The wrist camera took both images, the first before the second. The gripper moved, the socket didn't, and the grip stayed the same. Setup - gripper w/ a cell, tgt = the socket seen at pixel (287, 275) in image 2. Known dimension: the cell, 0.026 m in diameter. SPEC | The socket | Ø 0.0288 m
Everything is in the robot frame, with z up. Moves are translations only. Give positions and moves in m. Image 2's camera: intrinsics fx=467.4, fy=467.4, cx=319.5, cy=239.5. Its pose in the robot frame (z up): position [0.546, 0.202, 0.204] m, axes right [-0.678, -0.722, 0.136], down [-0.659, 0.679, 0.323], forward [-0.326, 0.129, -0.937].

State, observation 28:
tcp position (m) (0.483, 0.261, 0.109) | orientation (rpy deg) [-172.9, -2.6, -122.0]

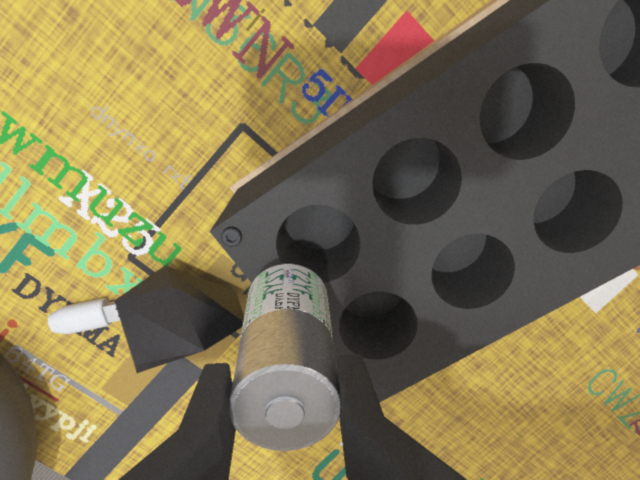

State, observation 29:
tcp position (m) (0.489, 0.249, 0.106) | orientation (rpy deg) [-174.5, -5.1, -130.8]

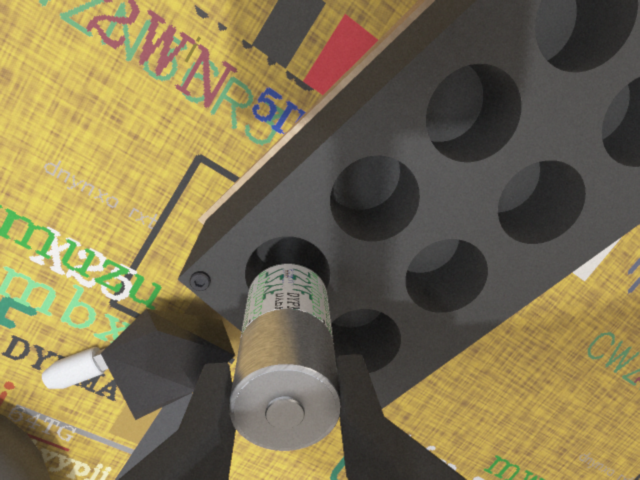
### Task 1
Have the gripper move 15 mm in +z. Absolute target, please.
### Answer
(0.489, 0.249, 0.121)

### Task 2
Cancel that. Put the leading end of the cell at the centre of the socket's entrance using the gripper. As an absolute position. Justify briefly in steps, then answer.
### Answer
Now at (0.489, 0.249, 0.106)
Move by (0.004, -0.004, -0.007)
x: 0.489 + 0.004 = 0.493
y: 0.249 - 0.004 = 0.245
z: 0.106 - 0.007 = 0.099
=> (0.493, 0.245, 0.099)
